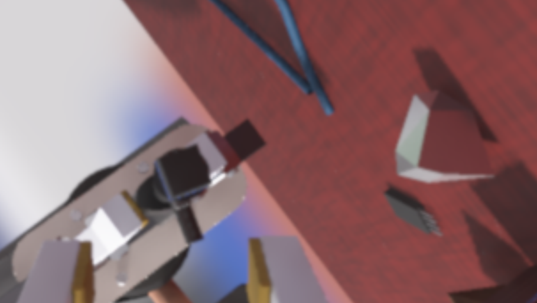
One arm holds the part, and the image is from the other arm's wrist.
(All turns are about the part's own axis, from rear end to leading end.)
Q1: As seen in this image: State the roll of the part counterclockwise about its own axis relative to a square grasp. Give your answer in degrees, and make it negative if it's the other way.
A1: -15.2

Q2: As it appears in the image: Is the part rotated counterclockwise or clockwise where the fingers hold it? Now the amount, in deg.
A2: Clockwise, 15.2°

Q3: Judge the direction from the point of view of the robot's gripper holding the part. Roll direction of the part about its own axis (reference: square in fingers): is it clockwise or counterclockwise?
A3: Counterclockwise
